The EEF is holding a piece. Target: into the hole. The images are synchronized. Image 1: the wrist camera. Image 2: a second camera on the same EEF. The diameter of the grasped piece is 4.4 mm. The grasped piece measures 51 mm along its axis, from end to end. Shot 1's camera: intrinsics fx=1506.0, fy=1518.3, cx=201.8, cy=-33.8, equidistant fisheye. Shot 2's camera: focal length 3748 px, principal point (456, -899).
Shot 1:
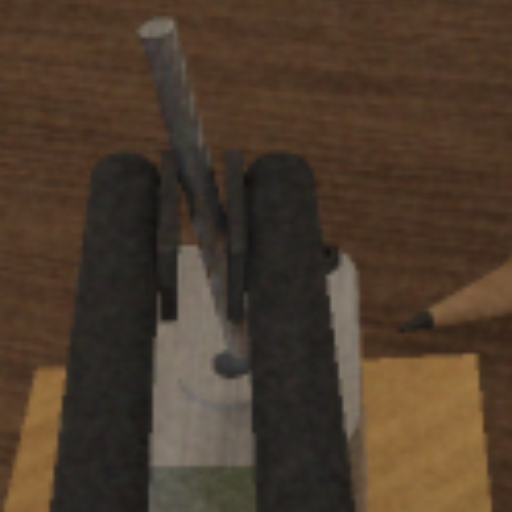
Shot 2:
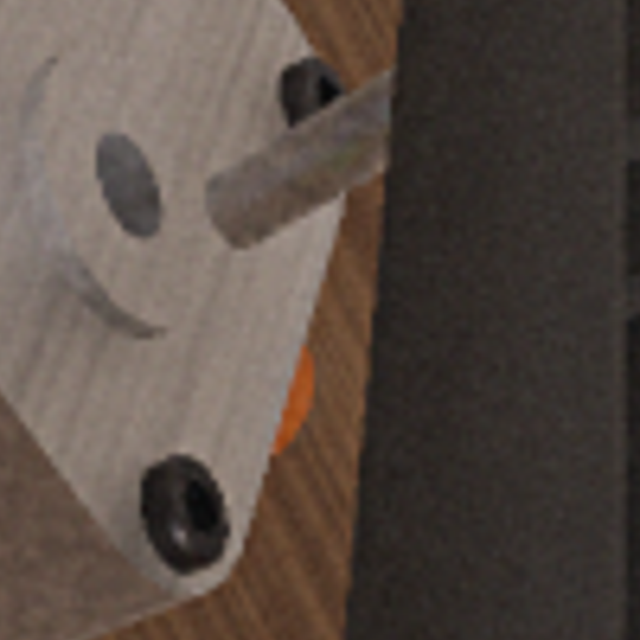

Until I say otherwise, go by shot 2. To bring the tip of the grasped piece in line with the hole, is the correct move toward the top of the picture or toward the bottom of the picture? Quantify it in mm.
Up, 4 mm
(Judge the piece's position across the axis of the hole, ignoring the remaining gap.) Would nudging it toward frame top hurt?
No
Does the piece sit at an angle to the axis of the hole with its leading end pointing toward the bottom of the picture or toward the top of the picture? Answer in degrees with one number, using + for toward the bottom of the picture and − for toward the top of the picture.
6
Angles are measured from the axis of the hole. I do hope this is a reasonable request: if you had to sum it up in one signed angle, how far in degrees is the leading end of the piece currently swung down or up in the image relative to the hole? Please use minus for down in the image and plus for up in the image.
-6°
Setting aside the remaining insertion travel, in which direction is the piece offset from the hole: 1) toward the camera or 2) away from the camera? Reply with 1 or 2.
1
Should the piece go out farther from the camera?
Yes
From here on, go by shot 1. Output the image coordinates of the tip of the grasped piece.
(243, 346)
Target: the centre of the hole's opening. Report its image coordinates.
(233, 363)
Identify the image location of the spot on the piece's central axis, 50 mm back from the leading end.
(159, 37)
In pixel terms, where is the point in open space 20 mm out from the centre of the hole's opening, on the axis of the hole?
(220, 254)
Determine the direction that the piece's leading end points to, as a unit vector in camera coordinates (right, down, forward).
[0.21, 0.87, 0.45]
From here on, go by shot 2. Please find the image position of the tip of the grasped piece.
(231, 212)
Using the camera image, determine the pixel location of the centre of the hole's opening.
(129, 185)
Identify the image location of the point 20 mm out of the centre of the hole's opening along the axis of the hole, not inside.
(426, 50)
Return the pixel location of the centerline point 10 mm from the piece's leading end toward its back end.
(371, 129)
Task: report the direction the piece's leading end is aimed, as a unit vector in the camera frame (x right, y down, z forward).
[-0.77, 0.54, 0.33]
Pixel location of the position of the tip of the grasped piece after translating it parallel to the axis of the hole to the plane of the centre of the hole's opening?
(134, 255)
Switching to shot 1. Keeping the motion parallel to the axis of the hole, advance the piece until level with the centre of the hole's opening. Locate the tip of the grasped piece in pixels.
(247, 380)
